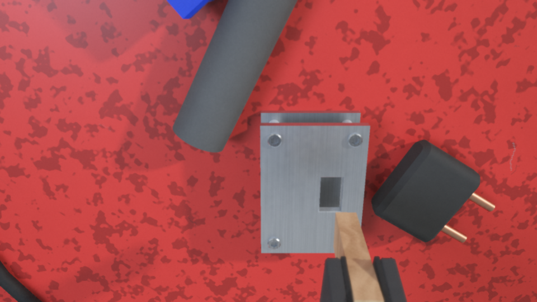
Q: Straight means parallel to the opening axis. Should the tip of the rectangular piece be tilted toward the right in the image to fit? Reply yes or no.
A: no

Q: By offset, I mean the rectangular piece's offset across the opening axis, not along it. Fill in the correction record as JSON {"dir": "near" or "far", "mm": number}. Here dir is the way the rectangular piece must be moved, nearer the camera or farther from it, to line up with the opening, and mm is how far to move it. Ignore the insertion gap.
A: {"dir": "far", "mm": 1.4}

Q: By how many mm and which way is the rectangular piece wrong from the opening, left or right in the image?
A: 1.1 mm right

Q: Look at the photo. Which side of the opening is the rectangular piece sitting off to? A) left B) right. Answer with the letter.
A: B

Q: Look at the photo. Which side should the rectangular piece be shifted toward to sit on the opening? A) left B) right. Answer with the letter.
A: A
